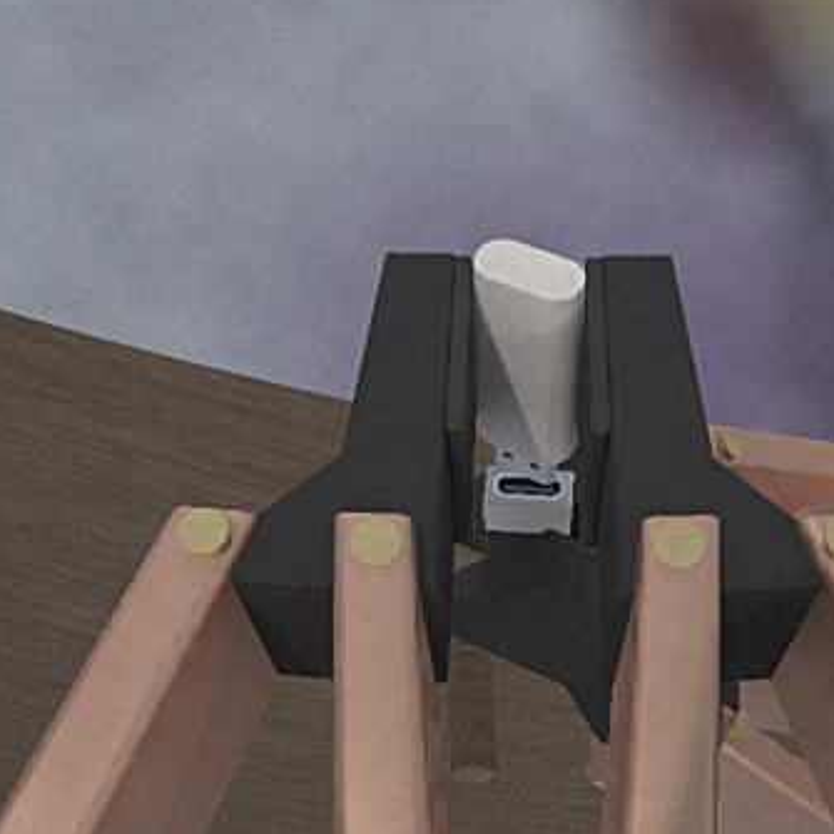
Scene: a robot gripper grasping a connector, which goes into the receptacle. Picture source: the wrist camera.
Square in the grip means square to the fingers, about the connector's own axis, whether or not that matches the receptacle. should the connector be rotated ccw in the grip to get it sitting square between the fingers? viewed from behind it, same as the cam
yes
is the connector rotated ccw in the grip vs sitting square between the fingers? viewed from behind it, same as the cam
no
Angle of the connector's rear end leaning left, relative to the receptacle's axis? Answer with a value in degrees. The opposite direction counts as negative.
0
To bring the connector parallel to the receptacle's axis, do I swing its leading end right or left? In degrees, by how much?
0°
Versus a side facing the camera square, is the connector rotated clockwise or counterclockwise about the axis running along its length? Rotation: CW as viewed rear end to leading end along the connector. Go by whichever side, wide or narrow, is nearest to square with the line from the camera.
clockwise
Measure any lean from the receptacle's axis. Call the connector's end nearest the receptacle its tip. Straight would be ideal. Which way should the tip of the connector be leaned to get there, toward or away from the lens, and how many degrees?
Away from the lens, 5°
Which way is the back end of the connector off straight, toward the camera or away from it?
Away from the camera, by 5°.
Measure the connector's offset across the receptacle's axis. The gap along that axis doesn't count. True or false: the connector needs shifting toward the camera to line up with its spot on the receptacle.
False
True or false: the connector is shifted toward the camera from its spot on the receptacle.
True
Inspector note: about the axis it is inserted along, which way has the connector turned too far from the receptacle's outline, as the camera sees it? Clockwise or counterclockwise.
clockwise
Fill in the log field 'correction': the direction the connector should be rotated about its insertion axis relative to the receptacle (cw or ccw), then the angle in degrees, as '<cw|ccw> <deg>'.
ccw 23
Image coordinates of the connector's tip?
x=525, y=469
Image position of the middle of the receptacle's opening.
x=529, y=486
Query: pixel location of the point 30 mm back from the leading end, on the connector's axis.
x=528, y=305
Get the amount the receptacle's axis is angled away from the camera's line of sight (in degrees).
30°
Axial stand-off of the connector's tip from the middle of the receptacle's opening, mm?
10.0 mm
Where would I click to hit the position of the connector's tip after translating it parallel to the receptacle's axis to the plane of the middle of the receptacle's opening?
x=525, y=506
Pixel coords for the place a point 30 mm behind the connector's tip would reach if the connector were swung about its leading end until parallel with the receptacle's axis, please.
x=528, y=324
